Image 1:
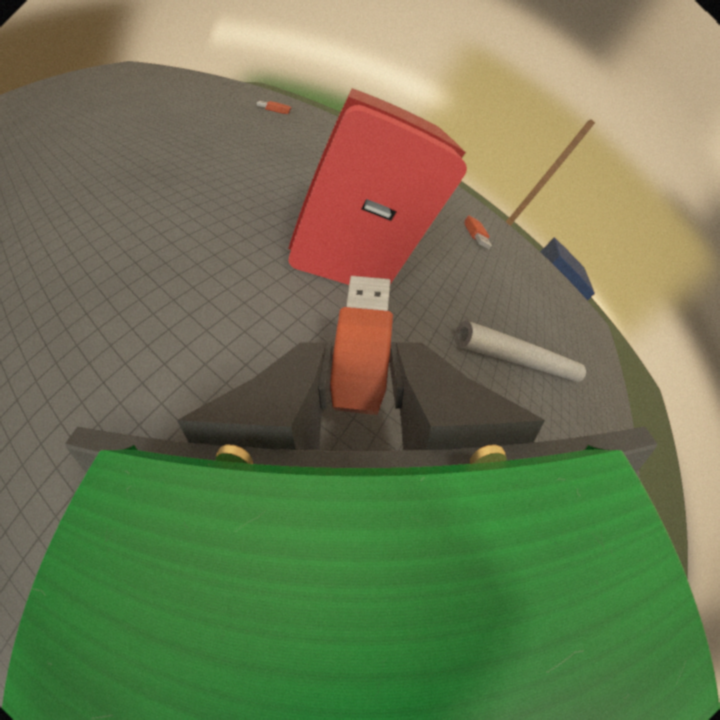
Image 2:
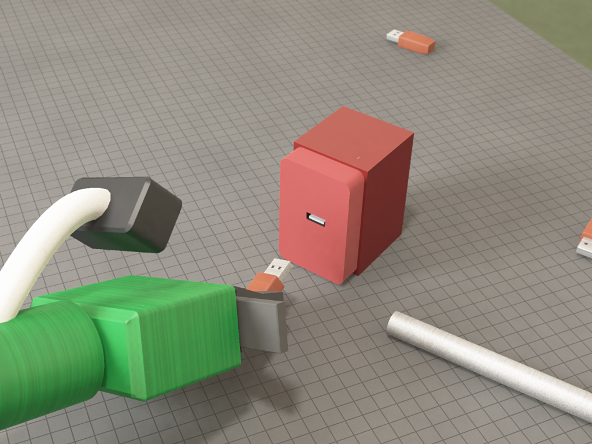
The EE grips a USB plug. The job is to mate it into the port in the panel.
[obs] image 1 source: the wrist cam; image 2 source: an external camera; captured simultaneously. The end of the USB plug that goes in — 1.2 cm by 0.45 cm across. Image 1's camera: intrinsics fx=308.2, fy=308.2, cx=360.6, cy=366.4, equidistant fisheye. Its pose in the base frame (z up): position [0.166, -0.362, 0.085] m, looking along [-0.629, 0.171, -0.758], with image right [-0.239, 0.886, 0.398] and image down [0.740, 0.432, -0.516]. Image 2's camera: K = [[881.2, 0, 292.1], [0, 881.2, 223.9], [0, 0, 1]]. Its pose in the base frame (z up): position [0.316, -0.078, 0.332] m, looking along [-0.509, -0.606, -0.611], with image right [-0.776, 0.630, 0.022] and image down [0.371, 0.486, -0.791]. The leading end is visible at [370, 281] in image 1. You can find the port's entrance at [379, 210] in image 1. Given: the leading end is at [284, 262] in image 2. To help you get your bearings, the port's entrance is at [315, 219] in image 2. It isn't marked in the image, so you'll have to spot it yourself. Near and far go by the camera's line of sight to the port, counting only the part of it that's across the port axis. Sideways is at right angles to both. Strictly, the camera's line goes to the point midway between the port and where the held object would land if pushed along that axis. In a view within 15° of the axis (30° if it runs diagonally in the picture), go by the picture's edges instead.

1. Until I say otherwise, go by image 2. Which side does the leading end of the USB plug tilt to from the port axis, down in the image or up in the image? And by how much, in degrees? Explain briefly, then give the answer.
Leading end at [284, 262]
10 mm back along its center line: [273, 276]
If it were straight, that would be at [272, 271]
The difference has a component of 4.0 px down in the image
At about 1.9 px/mm, that's 4.0 / 1.9 = 2.1 mm
Its rear end leans asin(2.1 / 10) = 12° that way, so its leading end points up in the image
=> Up, 12°
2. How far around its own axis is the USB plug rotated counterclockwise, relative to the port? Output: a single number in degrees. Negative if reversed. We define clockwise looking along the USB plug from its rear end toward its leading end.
+23
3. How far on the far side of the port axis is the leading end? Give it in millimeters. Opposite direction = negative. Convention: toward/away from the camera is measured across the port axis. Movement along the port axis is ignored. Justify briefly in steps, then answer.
Image 2: leading end at [284, 262], port at [315, 219]
Image 1: leading end at [370, 281], port at [379, 210]
Let g be the gap along the axis, d the offset away from image 2's camera, and s the offset downward in image 2
s ≈ 6.4 mm
In image 2 it looks 27.5 mm out along the axis: 0.74 g + 0.67 d - 0.01 s = 27.5
In image 1 it looks -4.8 mm across the axis (right is positive): -0.91 d + 0.41 s = -4.8
Solving: g = 29.9 mm, d = 8.2 mm
=> +8.2
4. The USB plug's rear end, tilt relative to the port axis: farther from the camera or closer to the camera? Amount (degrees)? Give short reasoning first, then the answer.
Leading end at [284, 262]
10 mm back along its center line: [273, 276]
If it were straight, that would be at [272, 271]
The difference has a component of 3.0 px farther from the camera
At about 1.16 px/mm, that's 3.0 / 1.16 = 2.6 mm
Its rear end leans asin(2.6 / 10) = 15° that way, so its leading end points closer to the camera
=> Farther, 15°
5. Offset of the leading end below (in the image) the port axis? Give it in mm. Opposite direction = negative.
+6.4
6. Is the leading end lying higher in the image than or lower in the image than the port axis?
Lower
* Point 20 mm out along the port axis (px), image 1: [381, 238]
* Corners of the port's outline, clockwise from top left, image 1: [366, 198], [397, 211], [391, 221], [360, 209]
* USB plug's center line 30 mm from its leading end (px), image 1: [359, 375]
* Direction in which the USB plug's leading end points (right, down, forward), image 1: [0.11, -0.96, 0.27]
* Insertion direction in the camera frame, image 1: [0.00, -0.83, 0.56]
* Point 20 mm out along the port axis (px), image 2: [294, 237]
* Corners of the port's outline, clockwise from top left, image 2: [306, 211], [325, 220], [324, 227], [306, 218]
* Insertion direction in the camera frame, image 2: [0.59, -0.48, 0.65]
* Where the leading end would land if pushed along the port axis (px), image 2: [315, 234]
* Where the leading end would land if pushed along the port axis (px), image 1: [368, 232]
